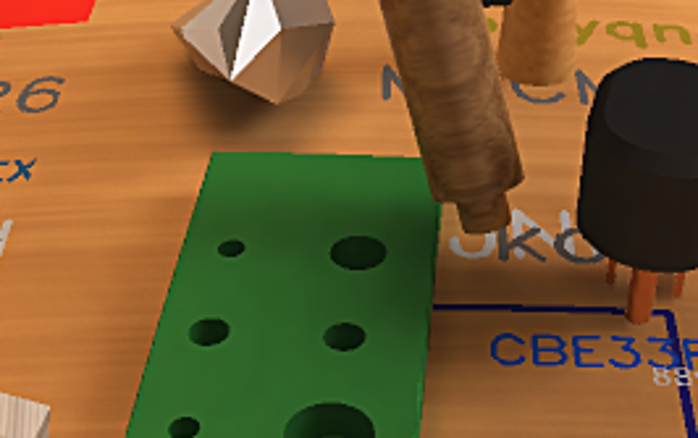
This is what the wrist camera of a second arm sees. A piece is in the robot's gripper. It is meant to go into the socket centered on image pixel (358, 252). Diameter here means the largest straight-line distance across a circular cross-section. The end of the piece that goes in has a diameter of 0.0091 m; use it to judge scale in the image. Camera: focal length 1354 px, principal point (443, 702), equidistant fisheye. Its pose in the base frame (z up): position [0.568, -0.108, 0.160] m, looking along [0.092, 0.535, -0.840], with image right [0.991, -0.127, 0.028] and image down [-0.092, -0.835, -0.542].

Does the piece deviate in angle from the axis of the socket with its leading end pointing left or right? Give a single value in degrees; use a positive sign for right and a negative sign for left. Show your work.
Leading end at (487, 225)
30 mm back along its center line: (448, 69)
If it were straight, that would be at (496, 84)
The difference has a component of 47.2 px left
At about 5.97 px/mm, that's 47.2 / 5.97 = 7.9 mm
Its top leans asin(7.9 / 30) = 15° that way, so its leading end points right
Answer: 15
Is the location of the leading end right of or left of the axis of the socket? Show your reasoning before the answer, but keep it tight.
Leading end at (487, 225), socket at (358, 252)
Gap along the axis ≈ 2.1 mm
Pushed straight in, it lands at (487, 234)
Its miss has a component of 128.4 px right
Scale that way ≈ 5.61 px/mm
Offset = 128.4 / 5.61 = 22.9 mm
Answer: Right
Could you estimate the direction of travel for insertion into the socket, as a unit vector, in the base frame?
[0.00, 0.00, -1.00]
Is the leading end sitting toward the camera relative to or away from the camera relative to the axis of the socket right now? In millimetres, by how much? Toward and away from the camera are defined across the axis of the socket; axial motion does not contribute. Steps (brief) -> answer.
Leading end at (487, 225), socket at (358, 252)
Gap along the axis ≈ 2.1 mm
Pushed straight in, it lands at (487, 234)
Its miss has a component of 20.5 px away from the camera
Scale that way ≈ 3.37 px/mm
Offset = 20.5 / 3.37 = 6.1 mm
Answer: Away, 6.1 mm
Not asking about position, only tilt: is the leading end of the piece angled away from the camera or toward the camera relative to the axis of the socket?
Toward
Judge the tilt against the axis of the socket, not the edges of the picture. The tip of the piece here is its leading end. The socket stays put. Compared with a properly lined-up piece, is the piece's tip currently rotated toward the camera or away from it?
The tip is rotated 18° toward the camera.
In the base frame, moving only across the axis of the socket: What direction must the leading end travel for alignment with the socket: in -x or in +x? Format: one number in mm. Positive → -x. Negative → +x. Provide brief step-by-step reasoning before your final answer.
Move right ≈ -22.9 mm, along [0.99, -0.13, 0.00]
Move away from the camera ≈ -6.1 mm, along [0.13, 0.99, 0.00]
x: -22.9 × 0.99 + -6.1 × 0.13 = -23.5 mm
Answer: 23.5
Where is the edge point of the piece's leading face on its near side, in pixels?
(486, 233)
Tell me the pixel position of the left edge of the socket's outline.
(329, 252)
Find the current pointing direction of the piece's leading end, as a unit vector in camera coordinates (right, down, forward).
[0.24, 0.76, 0.61]
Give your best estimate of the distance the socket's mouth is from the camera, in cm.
24.4 cm
